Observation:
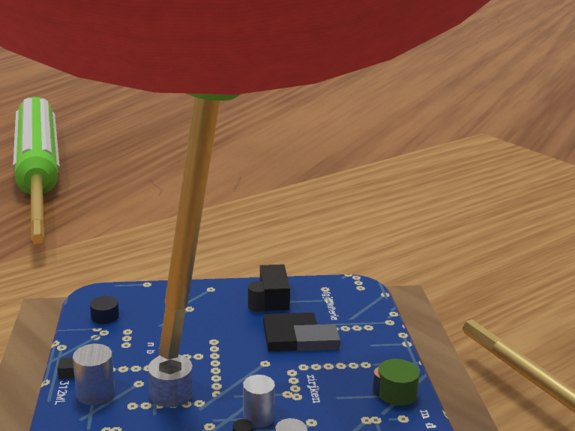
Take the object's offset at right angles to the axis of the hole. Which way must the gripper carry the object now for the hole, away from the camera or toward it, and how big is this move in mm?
Away from the camera, 1 mm.
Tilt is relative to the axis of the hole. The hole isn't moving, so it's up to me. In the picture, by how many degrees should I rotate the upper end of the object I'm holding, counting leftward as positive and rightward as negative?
9.4°
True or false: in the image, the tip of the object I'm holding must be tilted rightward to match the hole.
True
